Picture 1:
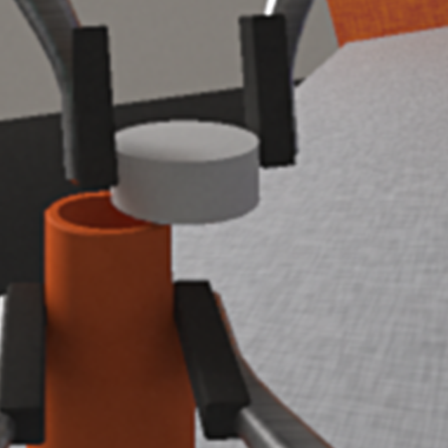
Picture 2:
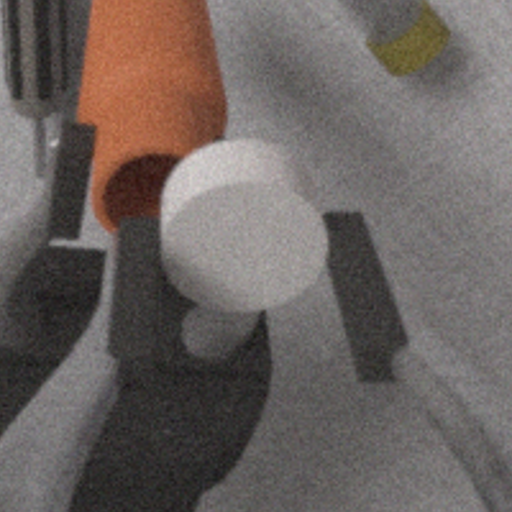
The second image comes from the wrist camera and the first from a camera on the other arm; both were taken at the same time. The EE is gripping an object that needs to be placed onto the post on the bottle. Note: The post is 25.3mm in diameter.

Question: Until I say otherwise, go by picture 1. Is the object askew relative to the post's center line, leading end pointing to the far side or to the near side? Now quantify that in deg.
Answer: Far side, 2°
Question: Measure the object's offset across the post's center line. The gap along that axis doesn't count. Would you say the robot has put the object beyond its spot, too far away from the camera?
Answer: Yes
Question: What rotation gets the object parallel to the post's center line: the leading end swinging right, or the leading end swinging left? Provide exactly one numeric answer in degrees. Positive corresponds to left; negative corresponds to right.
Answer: 2
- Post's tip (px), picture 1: [108, 211]
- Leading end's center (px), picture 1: [184, 197]
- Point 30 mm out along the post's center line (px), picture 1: [107, 61]
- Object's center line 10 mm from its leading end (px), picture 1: [182, 149]
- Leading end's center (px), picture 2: [239, 202]
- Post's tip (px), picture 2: [156, 198]
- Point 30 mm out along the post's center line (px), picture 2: [161, 328]
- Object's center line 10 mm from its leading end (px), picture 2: [243, 241]
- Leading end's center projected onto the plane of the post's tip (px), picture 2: [238, 195]
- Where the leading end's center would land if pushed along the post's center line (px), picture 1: [184, 206]
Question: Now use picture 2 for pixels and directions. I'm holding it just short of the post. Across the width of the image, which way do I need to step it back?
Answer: To the left.
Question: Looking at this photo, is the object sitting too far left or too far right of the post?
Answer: It's sitting too far right.
